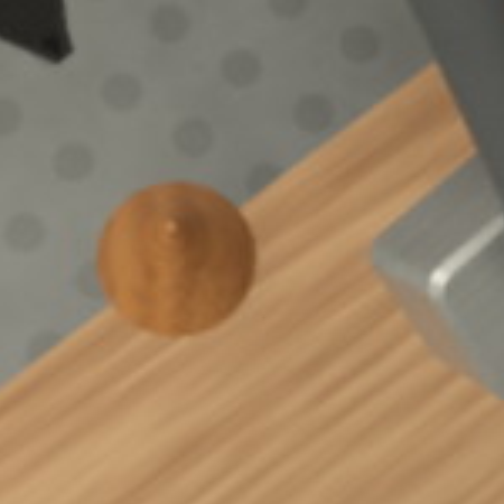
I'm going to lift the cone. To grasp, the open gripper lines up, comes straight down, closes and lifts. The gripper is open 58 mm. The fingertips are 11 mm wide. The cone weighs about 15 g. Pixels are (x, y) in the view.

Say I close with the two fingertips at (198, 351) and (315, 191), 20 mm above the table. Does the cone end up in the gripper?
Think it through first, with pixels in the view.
Way in: clear.
Between the pads: nothing. They close 7 mm to the side of it.
Answer: No
